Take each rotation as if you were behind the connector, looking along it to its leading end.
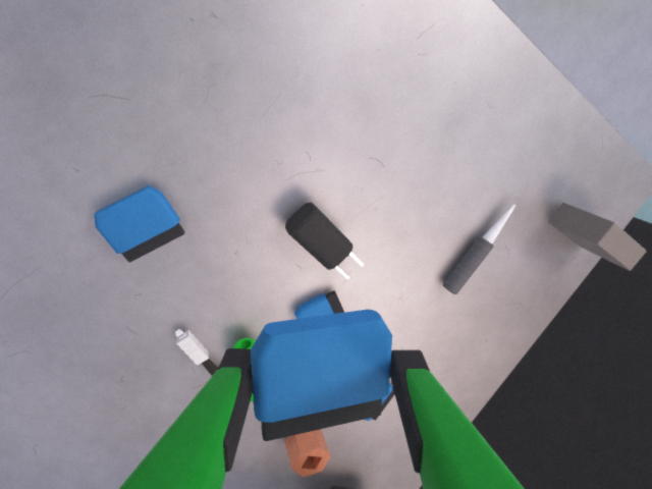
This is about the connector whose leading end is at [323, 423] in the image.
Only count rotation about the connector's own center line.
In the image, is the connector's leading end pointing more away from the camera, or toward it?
Away
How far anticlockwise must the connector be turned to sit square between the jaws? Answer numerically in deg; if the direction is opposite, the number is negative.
-18
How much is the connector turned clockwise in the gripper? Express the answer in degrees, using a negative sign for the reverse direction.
-18
